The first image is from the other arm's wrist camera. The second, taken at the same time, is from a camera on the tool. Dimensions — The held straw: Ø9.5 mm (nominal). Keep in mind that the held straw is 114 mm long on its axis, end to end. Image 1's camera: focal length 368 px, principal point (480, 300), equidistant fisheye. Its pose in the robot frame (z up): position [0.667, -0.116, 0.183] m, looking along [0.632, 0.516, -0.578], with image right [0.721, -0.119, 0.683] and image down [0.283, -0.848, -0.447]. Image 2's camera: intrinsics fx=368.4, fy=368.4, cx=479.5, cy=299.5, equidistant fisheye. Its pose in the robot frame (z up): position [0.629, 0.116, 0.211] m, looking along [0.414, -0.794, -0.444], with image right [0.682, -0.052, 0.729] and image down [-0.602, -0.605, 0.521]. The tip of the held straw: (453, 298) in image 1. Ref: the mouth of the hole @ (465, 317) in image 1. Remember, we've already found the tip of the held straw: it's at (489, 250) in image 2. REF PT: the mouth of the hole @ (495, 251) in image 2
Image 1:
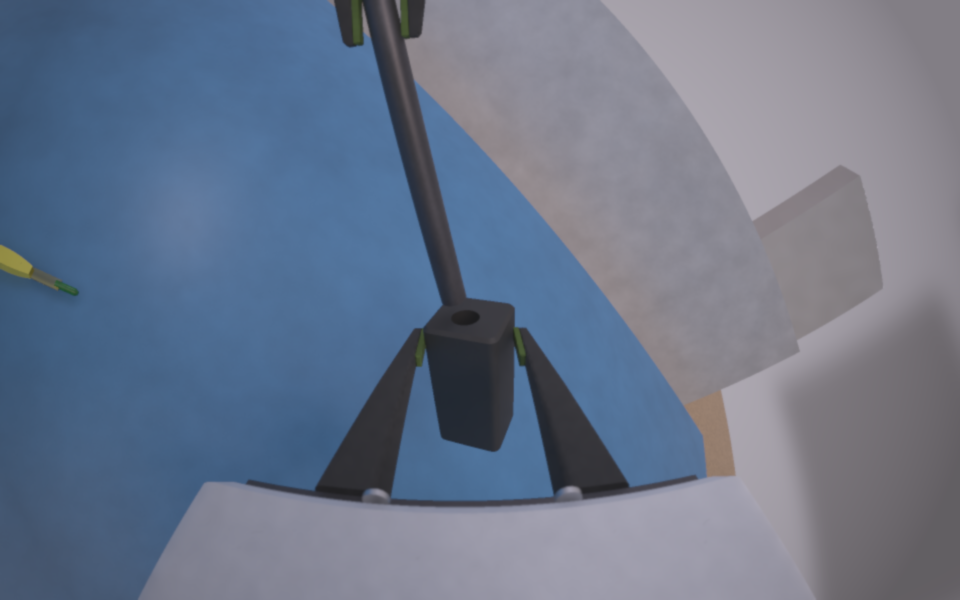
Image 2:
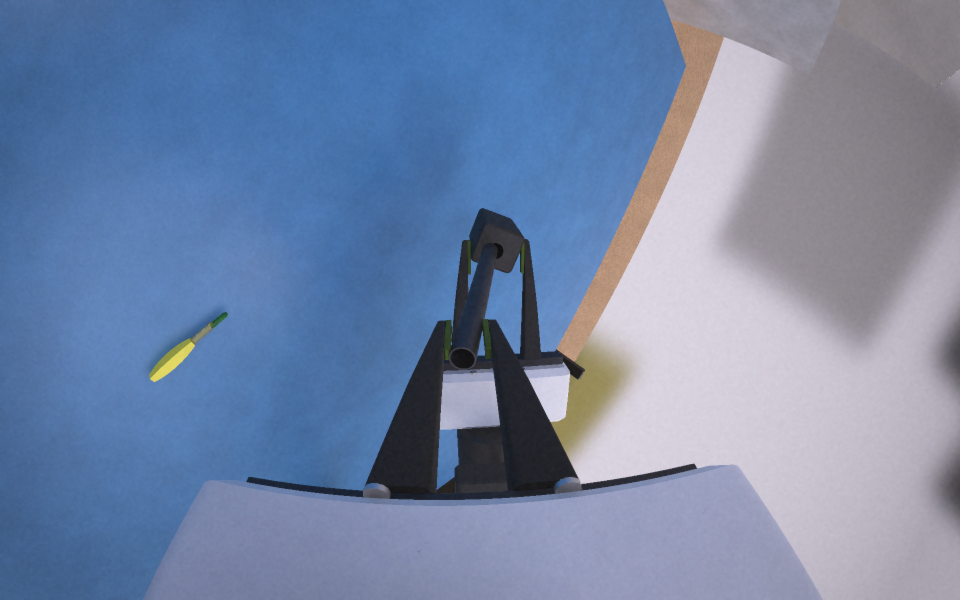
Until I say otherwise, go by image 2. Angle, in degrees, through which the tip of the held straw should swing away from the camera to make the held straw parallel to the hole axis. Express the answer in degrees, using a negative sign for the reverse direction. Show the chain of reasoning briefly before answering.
Tip at (489, 250)
50 mm back along its center line: (481, 282)
If it were straight, that would be at (496, 277)
The difference has a component of 1.6 px further from the camera
At about 1.91 px/mm, that's 1.6 / 1.91 = 0.8 mm
Its rear end leans asin(0.8 / 50) = 1° that way, so its tip points nearer to the camera
So: 1

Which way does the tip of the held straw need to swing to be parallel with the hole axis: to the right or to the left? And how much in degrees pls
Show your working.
Tip at (489, 250)
50 mm back along its center line: (481, 282)
If it were straight, that would be at (496, 277)
The difference has a component of 16.2 px to the left
At about 2.03 px/mm, that's 16.2 / 2.03 = 8.0 mm
Its rear end leans asin(8.0 / 50) = 9° that way, so its tip points to the right
So: left, 9 degrees

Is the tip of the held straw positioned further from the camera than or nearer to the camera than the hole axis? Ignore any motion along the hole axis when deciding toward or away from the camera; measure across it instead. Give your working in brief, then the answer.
Image 2: tip at (489, 250), hole at (495, 251)
Image 1: tip at (453, 298), hole at (465, 317)
Let g be the gap along the axis, d the offset away from image 2's camera, and s the offset to the right in image 2
s ≈ -2.9 mm
In image 2 it looks -1.5 mm out along the axis: 0.28 g + 0.96 d + 0.02 s = -1.5
In image 1 it looks 7.1 mm out along the axis: 0.85 g - 0.51 d + 0.12 s = 7.1
Solving: g = 6.7 mm, d = -3.5 mm
So: nearer

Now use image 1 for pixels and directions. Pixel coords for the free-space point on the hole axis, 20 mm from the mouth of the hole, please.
(461, 268)

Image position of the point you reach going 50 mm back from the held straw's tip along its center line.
(418, 165)

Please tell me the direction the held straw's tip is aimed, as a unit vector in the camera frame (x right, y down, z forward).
[0.19, 0.82, 0.54]

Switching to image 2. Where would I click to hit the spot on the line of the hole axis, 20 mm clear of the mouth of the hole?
(497, 260)

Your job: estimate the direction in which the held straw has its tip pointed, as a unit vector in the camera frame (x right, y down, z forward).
[0.11, -0.44, 0.89]

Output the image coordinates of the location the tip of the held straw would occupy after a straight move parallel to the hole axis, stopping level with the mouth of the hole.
(489, 247)

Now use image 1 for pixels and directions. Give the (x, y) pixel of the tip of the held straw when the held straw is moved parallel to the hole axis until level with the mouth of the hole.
(455, 314)

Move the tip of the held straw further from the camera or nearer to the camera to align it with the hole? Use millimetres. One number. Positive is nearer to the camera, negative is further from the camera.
2.7
